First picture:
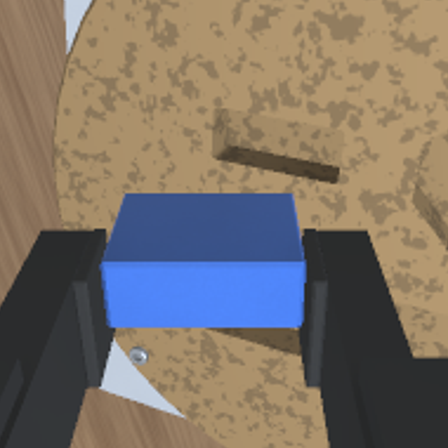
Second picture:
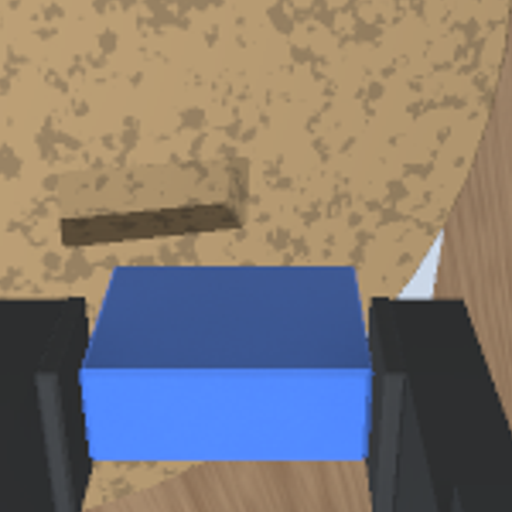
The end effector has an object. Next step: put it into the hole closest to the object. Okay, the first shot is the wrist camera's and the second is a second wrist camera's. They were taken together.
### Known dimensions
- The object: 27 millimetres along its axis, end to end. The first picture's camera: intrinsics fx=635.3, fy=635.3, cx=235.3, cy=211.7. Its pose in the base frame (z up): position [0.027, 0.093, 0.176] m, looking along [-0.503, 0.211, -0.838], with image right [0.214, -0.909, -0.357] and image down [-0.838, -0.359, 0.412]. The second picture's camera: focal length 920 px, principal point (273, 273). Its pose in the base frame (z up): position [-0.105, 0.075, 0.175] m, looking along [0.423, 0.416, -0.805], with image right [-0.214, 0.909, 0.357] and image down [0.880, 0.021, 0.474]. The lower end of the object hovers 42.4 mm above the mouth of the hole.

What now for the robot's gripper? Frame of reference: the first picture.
Swing the object's rear end 21° left and 2° toward the top of the picture, pivoting on its leading end. Twist it 3° clockwise, as seen from its rear end. Move the object 0.7 mm right and 2.4 mm toward the top of the picture. Then push it straight in.
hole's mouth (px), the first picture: (274, 145)
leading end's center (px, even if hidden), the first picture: (209, 221)
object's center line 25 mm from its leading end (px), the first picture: (204, 290)
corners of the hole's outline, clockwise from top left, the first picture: (213, 106), (345, 130), (337, 184), (211, 158)
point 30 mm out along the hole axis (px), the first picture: (234, 188)
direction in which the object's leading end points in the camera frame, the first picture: [0.00, -0.47, 0.88]
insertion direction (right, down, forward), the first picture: [0.36, -0.41, 0.84]
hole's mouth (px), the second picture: (157, 201)
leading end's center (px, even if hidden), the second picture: (235, 305)
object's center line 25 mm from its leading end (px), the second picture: (228, 408)
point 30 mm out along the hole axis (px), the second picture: (205, 279)
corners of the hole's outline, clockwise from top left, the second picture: (57, 172), (250, 155), (246, 227), (61, 248)
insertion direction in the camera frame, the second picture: [-0.36, -0.47, 0.80]
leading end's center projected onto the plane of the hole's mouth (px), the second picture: (160, 189)
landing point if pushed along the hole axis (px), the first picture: (272, 153)
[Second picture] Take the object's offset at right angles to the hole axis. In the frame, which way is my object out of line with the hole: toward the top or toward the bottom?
top
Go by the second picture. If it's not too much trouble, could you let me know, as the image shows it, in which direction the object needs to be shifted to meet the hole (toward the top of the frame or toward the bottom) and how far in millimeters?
Toward the bottom of the frame, 2.4 mm
